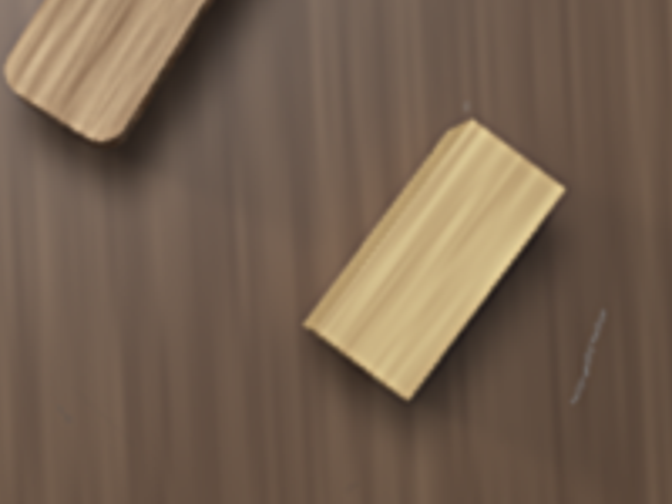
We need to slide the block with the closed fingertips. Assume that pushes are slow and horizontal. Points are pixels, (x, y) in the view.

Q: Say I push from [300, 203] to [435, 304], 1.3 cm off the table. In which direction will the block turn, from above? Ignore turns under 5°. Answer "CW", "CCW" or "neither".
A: CCW
